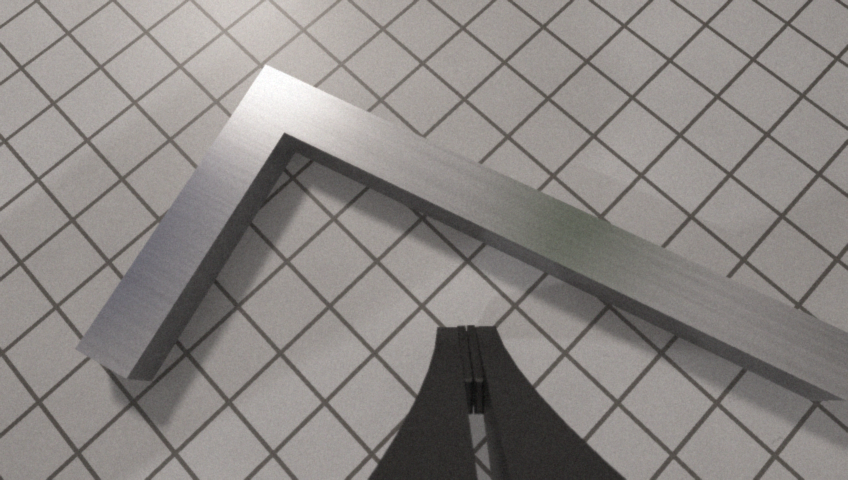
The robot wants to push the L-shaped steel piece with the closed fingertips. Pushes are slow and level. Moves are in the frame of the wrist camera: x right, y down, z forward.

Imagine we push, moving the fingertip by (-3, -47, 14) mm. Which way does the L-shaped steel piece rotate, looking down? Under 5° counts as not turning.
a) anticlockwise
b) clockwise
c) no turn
a

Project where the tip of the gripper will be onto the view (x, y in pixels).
(452, 145)

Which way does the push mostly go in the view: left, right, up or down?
up

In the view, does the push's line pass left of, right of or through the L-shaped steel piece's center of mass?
Right of it
